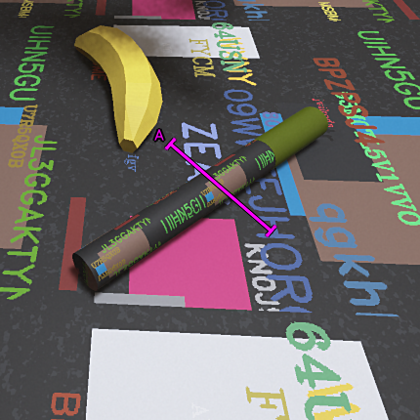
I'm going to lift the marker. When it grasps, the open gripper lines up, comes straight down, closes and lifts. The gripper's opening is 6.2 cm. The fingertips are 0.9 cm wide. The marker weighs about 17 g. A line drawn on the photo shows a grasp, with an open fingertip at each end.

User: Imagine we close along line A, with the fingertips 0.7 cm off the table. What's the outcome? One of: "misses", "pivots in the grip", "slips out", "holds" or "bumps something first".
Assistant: holds
